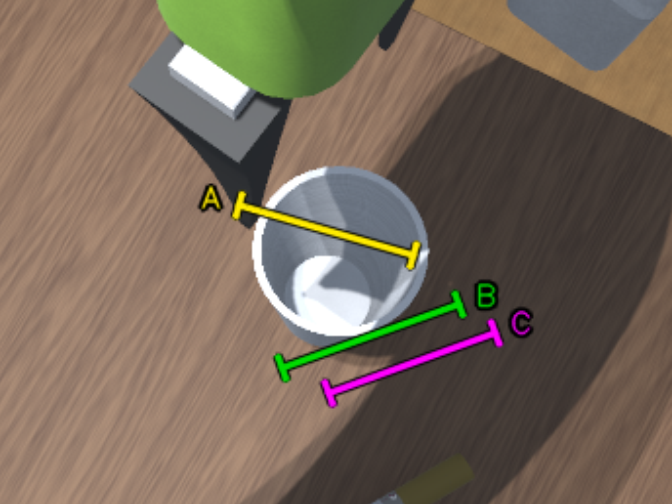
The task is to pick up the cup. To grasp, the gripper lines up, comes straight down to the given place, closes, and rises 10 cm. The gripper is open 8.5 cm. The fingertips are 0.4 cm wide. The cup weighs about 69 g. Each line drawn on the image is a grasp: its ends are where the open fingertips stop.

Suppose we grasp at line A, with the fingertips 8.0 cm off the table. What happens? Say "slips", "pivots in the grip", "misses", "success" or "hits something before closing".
hits something before closing
